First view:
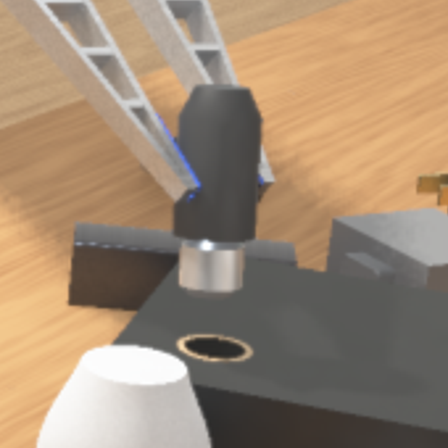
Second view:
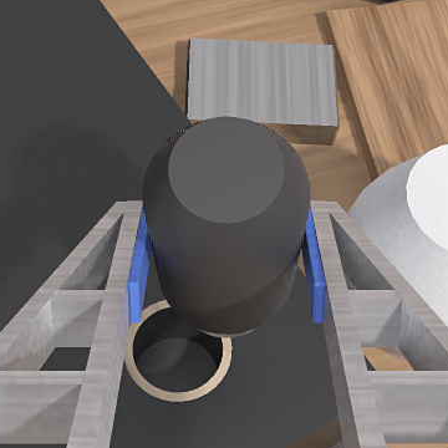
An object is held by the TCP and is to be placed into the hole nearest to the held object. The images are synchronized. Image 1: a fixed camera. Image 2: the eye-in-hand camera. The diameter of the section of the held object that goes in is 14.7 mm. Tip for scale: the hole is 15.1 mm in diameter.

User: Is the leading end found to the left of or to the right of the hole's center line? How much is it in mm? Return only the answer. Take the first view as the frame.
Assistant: 3 mm left

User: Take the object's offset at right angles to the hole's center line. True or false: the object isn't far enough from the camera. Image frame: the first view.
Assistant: True

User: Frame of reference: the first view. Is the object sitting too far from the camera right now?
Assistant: No

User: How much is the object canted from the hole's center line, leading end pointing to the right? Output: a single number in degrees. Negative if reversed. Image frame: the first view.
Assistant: +4

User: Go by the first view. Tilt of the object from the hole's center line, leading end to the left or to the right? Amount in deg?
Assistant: 4° right

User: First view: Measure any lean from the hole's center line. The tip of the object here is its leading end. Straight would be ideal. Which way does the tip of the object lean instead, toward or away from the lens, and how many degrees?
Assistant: Toward the lens, 9°

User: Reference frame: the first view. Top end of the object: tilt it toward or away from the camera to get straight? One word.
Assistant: toward
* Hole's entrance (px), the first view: [214, 348]
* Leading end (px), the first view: [209, 294]
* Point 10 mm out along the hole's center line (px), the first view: [219, 308]
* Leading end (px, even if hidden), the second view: [226, 294]
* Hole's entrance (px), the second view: [177, 348]
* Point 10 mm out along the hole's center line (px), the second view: [179, 324]
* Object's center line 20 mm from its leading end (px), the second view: [226, 252]
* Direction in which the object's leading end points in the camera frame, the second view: [0.00, 0.42, 0.91]
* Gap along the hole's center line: 16 mm
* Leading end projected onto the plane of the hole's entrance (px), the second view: [220, 333]
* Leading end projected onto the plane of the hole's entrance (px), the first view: [202, 356]
